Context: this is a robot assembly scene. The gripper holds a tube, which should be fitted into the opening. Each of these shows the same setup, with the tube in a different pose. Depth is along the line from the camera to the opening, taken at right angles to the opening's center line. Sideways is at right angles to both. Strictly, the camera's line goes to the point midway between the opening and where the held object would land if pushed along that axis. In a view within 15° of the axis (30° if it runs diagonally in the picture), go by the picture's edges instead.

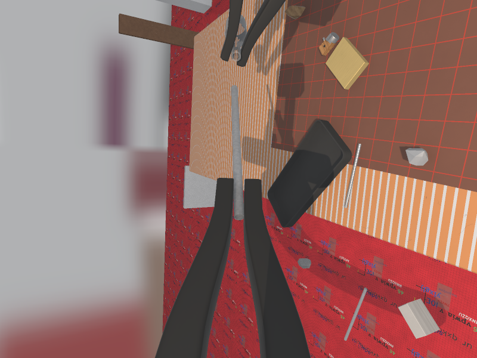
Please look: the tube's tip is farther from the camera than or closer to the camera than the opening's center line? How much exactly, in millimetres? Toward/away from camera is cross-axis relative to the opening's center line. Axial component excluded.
1 mm farther
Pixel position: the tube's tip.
[234, 88]

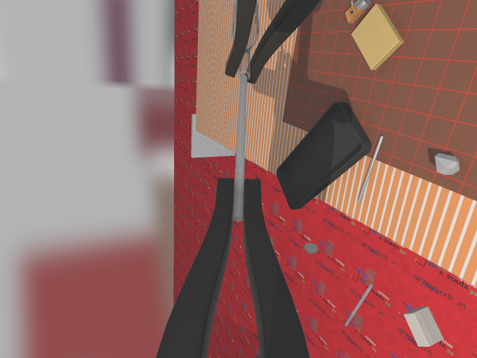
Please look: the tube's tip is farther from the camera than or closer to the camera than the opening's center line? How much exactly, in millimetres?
2 mm closer
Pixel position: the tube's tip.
[243, 77]

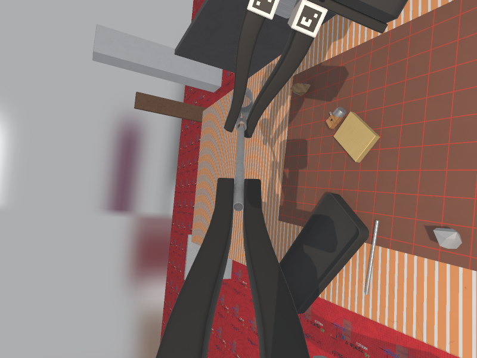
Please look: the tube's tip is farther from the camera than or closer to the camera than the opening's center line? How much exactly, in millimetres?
0 mm
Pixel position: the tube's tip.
[241, 129]

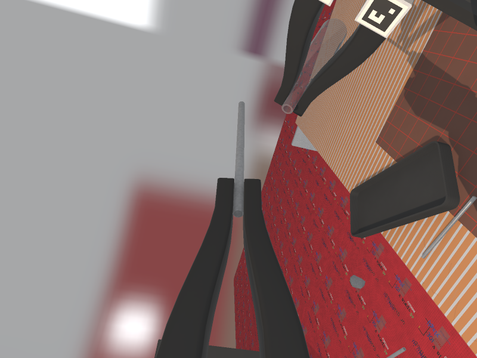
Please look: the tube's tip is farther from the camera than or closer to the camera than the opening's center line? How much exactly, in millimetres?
13 mm farther
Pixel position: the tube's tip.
[241, 104]

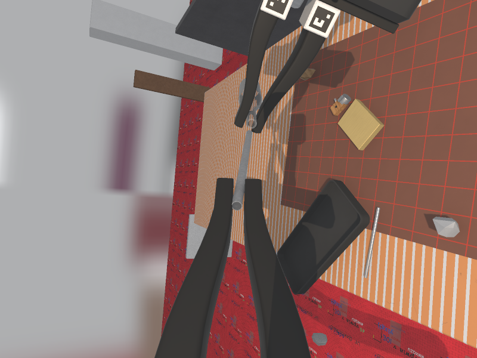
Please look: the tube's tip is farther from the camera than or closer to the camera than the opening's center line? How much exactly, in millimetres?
2 mm farther
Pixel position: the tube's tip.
[249, 133]

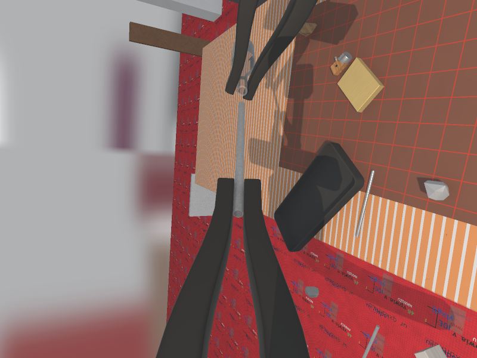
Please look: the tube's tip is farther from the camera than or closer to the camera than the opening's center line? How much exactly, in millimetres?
0 mm
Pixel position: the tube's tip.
[241, 104]

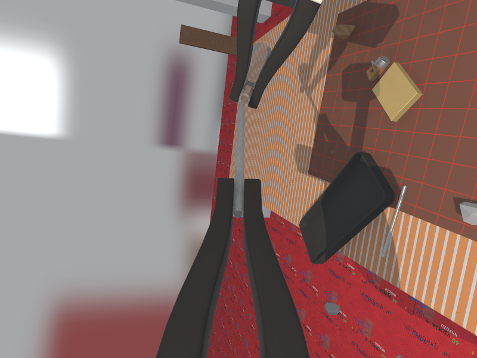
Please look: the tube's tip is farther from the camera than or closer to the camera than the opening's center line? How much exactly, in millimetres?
2 mm closer
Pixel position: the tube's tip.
[241, 104]

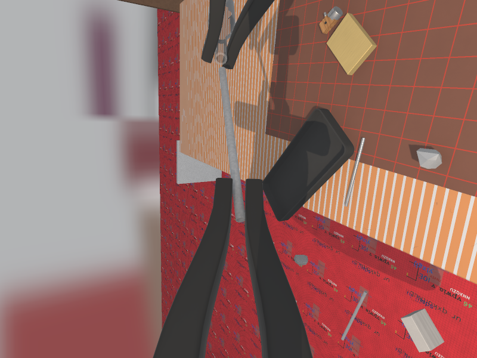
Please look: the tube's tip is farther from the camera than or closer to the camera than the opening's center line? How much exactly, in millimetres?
2 mm farther
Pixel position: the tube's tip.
[222, 69]
